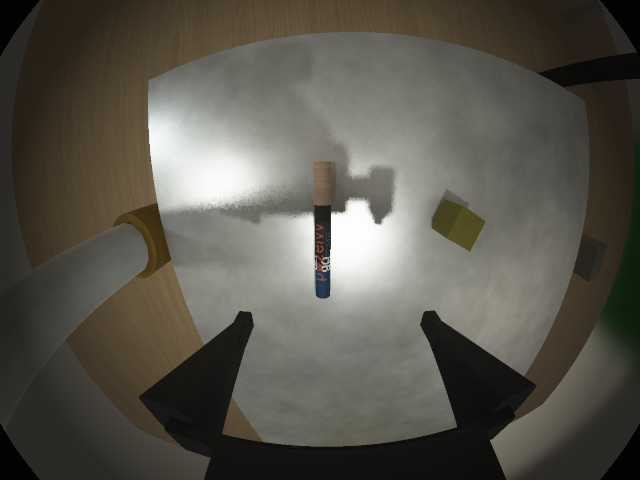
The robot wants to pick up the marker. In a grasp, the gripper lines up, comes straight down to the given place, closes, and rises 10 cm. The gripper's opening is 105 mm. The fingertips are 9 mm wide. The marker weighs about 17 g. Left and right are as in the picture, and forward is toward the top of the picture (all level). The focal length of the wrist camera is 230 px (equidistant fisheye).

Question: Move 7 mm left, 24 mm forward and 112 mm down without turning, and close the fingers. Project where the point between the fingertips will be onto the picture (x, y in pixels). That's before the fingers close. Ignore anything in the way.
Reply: (326, 230)

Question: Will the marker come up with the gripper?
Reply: Yes

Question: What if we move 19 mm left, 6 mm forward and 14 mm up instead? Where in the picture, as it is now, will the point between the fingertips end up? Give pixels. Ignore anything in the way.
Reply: (306, 329)

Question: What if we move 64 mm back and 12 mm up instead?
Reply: (335, 396)

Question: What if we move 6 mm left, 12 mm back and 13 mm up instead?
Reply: (328, 351)

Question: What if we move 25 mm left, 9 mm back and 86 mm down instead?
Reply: (307, 271)
